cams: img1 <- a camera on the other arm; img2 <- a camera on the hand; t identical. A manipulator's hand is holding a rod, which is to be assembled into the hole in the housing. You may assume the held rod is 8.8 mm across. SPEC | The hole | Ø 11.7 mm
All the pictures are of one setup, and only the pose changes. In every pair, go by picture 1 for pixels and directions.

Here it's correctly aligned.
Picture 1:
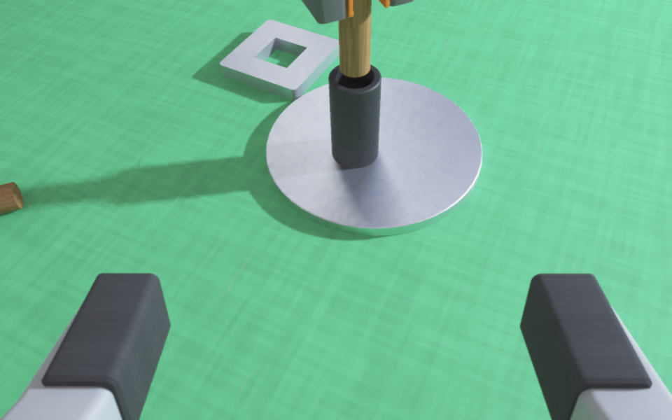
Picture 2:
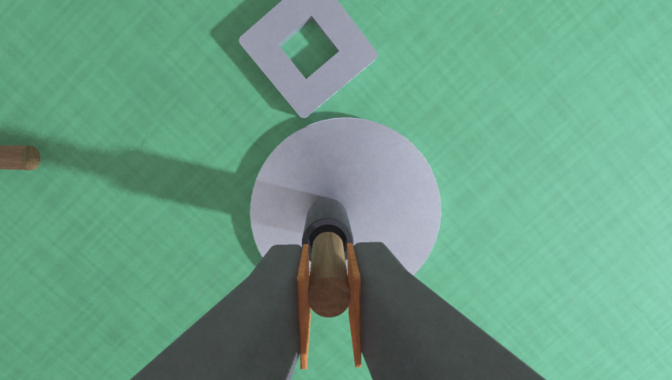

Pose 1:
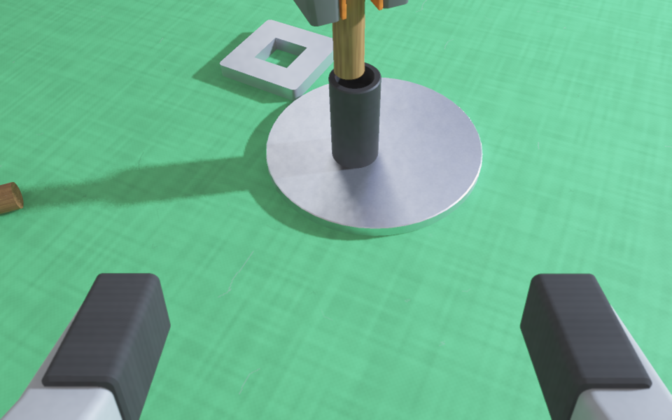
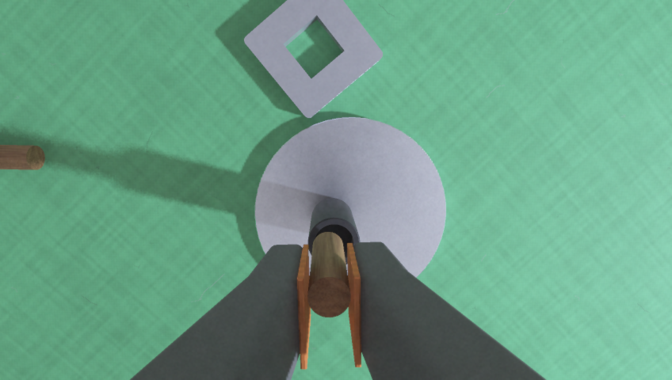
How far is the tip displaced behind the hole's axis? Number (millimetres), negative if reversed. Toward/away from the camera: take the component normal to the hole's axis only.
-0.8
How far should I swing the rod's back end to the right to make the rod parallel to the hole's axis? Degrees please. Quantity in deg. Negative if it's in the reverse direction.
0
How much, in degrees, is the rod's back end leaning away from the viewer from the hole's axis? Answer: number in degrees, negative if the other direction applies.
0
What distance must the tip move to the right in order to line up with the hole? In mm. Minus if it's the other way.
+1.7
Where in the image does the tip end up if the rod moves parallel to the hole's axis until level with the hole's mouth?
(349, 77)

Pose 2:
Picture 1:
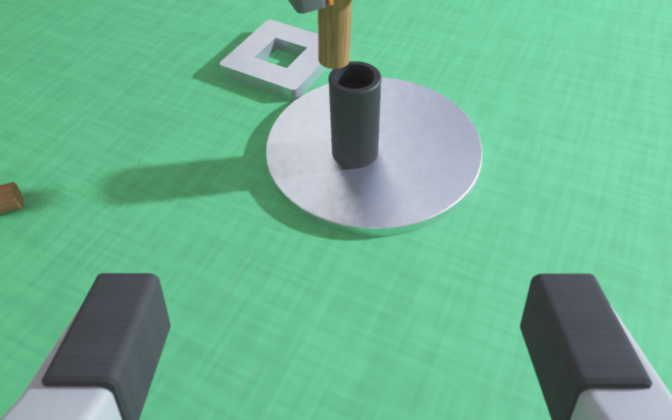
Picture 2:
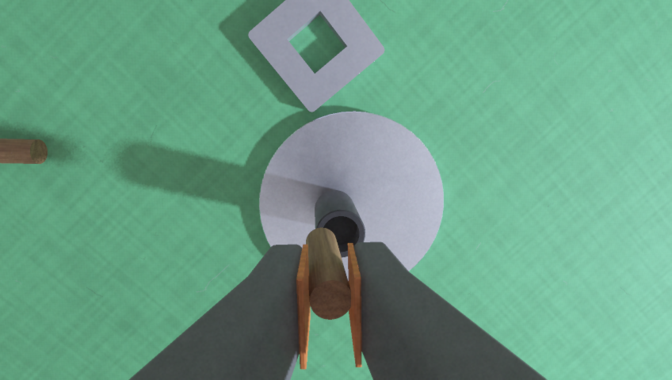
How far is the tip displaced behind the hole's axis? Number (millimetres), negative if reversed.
-2.1
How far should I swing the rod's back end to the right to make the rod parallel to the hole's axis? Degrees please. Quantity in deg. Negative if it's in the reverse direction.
-3
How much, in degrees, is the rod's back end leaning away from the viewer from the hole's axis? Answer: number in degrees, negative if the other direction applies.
-1
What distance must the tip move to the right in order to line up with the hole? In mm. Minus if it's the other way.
+5.9
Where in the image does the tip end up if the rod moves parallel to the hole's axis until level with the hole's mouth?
(334, 81)

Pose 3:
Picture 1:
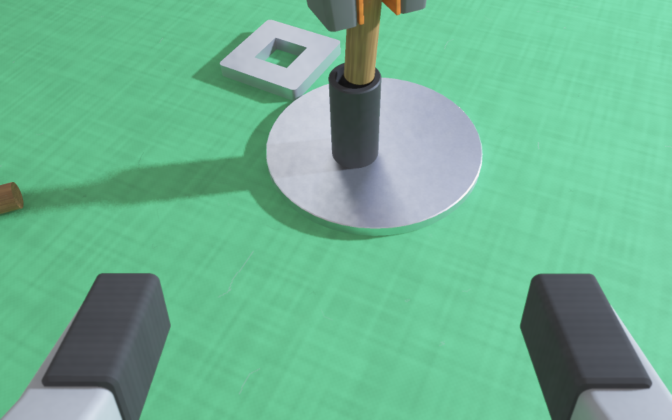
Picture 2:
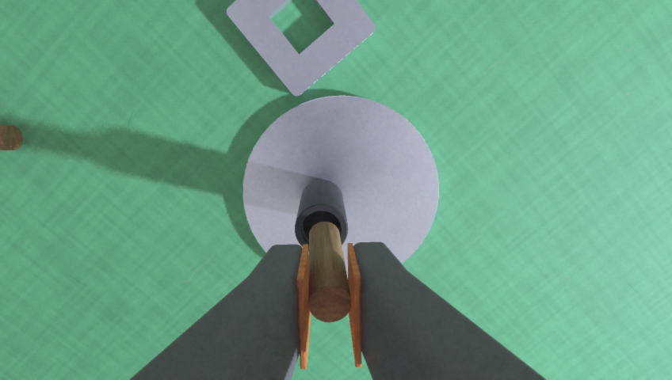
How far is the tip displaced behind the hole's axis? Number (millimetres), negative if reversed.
-0.9
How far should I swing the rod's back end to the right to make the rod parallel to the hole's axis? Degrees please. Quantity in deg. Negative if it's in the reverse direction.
-3
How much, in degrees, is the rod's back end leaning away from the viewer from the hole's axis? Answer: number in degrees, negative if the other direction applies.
-3
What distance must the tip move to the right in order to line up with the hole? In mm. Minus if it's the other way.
-1.3
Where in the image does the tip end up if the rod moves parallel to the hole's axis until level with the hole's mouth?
(359, 78)
